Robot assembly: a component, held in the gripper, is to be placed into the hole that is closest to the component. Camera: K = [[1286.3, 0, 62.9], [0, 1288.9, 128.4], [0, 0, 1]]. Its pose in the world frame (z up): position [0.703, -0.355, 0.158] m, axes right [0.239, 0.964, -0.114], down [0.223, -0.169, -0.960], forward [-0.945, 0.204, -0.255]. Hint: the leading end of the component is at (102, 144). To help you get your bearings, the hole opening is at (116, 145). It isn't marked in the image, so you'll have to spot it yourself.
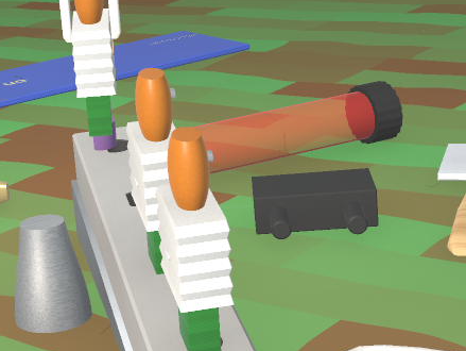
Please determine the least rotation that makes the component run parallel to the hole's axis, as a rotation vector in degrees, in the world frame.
[0, 0, 0]
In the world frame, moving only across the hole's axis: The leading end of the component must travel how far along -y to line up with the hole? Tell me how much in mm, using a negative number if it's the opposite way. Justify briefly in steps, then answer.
Move right ≈ 4.6 mm, along [0.25, 0.97, -0.02]
Move to the far side ≈ 0.2 mm, along [-0.96, 0.25, 0.13]
y: 4.6 × 0.97 + 0.2 × 0.25 = 4.5 mm
Answer: -4.5
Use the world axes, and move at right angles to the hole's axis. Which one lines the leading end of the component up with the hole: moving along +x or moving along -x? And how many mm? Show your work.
Move right ≈ 4.6 mm, along [0.25, 0.97, -0.02]
Move to the far side ≈ 0.2 mm, along [-0.96, 0.25, 0.13]
x: 4.6 × 0.25 + 0.2 × -0.96 = 1.0 mm
Answer: 1.0 mm +x
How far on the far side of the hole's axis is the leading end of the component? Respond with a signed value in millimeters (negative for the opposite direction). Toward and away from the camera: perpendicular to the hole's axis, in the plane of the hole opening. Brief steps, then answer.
Tip at (102, 144), hole at (116, 145)
Gap along the axis ≈ 0.9 mm
Pushed straight in, it lands at (102, 147)
Its miss has a component of 0.2 px to the near side
Scale that way ≈ 1.16 px/mm
Offset = 0.2 / 1.16 = 0.2 mm
Answer: -0.2
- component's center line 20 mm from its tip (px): (97, 90)
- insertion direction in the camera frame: [0.10, 0.92, 0.38]
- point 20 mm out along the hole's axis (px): (111, 91)
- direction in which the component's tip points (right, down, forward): [0.10, 0.92, 0.38]
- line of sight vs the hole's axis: 67°
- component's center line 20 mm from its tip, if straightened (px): (97, 90)
